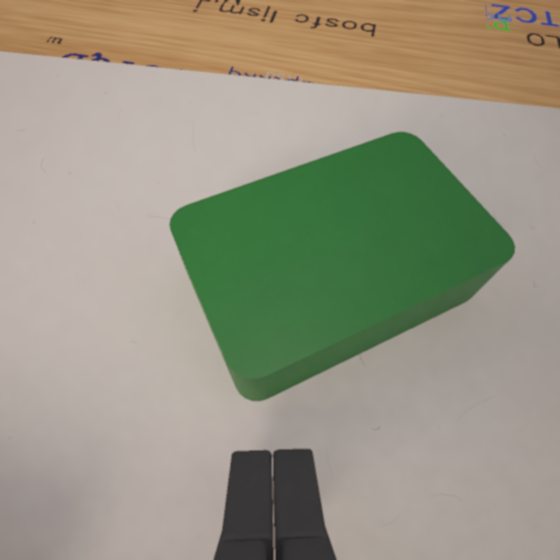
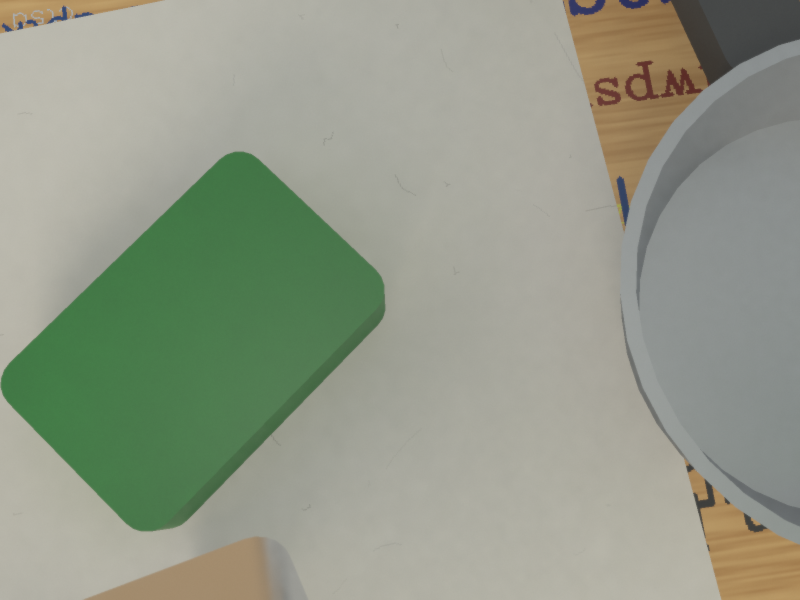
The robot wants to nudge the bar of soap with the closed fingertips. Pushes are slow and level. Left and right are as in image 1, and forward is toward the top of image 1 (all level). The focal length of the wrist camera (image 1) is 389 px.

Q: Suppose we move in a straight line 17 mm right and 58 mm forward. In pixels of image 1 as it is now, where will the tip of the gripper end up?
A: (331, 263)

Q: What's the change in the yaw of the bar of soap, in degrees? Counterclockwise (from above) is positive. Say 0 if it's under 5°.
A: -24

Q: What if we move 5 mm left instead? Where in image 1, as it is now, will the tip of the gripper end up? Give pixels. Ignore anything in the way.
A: (251, 482)

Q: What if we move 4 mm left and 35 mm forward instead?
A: (257, 336)
